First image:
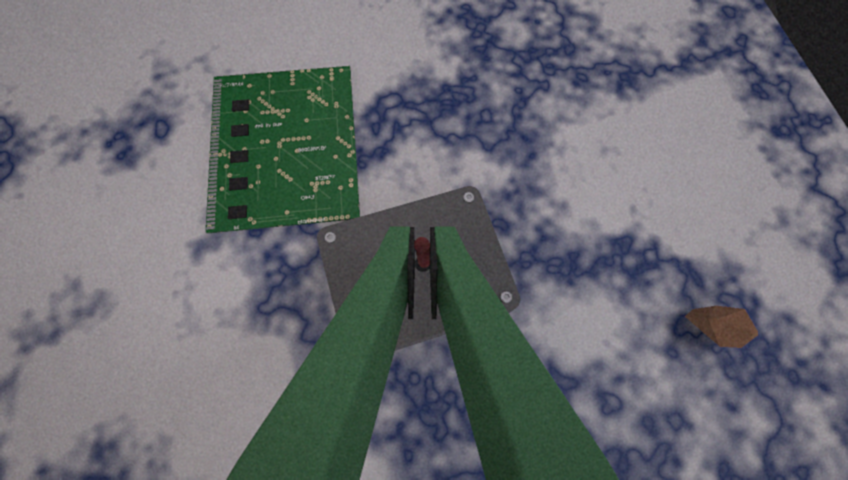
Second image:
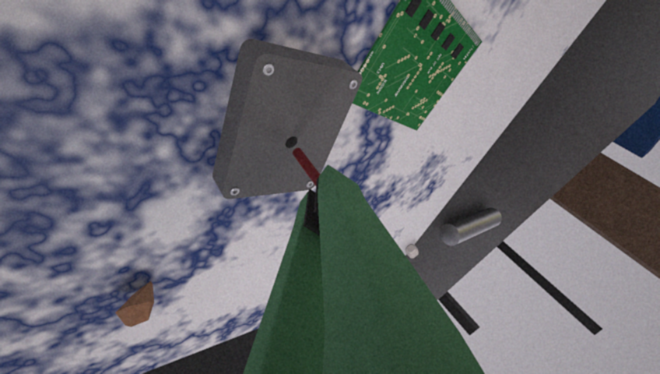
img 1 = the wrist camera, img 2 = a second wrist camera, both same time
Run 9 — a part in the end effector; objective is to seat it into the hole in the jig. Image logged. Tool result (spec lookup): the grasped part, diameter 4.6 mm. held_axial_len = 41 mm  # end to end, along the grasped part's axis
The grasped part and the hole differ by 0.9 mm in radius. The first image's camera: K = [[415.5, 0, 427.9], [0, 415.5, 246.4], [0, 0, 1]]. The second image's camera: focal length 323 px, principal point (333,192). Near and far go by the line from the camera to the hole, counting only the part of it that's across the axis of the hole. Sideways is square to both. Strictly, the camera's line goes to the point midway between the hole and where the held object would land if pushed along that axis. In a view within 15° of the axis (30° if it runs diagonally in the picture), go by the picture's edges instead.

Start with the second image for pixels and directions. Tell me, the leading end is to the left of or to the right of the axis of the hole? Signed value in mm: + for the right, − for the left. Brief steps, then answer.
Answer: Leading end at (297,151), hole at (291,142)
Gap along the axis ≈ 7.5 mm
Pushed straight in, it lands at (289,142)
Its miss has a component of 2.1 px to the left
Scale that way ≈ 2.1 px/mm
Offset = 2.1 / 2.1 = 1.0 mm
Final answer: -1.0
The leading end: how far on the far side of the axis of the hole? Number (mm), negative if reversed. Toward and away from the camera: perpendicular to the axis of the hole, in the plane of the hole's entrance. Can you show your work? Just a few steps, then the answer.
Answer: The second image: leading end at (297,151), hole at (291,142)
The first image: leading end at (424,261), hole at (422,263)
Let g be the gap along the axis, d the offset away from the second image's camera, and s the offset to the right in the second image
s ≈ -1.0 mm
In the second image it looks 4.8 mm out along the axis: 0.73 g + 0.69 d = 4.8
In the first image it looks 0.8 mm out along the axis: 0.26 g + 0.89 d + 0.36 s = 0.8
Solving: g = 7.4 mm, d = -0.9 mm
Final answer: -0.9
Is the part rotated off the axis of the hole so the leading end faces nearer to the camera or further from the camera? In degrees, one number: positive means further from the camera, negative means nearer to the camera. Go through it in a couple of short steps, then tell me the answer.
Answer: Leading end at (297,151)
20 mm back along its center line: (315,176)
If it were straight, that would be at (319,179)
The difference has a component of 4.0 px nearer to the camera
At about 1.38 px/mm, that's 4.0 / 1.38 = 2.9 mm
Its tail end leans asin(2.9 / 20) = 8° that way, so its leading end points further from the camera
Final answer: 8
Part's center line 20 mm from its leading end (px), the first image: (423,254)
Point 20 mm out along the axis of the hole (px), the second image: (313,167)
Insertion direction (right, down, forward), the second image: [-0.55, -0.65, 0.53]
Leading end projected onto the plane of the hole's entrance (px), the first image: (424,266)
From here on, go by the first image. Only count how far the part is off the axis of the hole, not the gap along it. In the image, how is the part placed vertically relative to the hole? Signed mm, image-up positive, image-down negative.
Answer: -1.2 mm
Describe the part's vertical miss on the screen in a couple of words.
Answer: Too far down
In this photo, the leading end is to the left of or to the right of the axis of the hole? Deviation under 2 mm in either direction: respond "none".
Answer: none
